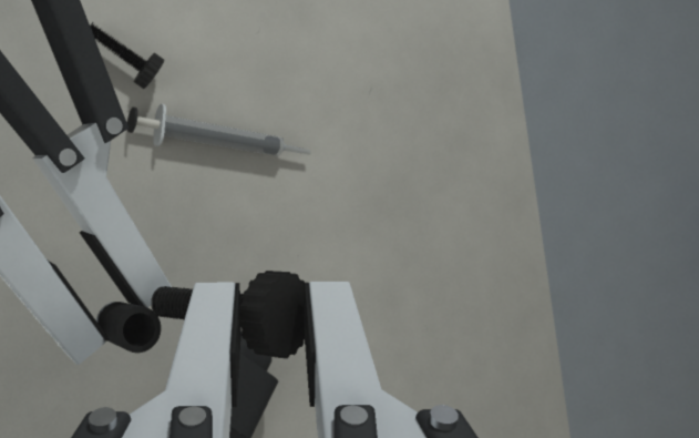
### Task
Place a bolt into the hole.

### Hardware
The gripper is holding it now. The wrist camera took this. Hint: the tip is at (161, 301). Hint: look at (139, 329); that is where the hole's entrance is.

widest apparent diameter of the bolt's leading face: 30 px
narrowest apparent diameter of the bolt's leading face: 21 px
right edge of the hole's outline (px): (154, 329)
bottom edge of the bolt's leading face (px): (160, 316)
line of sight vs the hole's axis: 15°
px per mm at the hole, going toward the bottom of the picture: 4.0
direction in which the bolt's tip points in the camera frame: [-0.79, 0.06, 0.61]
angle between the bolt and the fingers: 56°
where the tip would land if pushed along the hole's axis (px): (159, 301)
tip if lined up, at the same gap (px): (140, 330)

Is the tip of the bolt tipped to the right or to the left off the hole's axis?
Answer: left

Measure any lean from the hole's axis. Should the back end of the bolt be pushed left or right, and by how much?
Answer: Left, 29°

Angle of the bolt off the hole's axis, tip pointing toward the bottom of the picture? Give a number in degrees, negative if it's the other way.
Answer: -3

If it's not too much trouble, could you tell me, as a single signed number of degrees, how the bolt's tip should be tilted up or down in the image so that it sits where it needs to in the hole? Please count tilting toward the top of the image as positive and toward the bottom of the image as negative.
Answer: -3°

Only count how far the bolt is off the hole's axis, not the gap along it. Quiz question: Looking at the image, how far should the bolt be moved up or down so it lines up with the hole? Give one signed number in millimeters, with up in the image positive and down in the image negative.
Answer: -7 mm

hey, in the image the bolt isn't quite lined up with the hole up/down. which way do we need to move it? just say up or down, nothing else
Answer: down
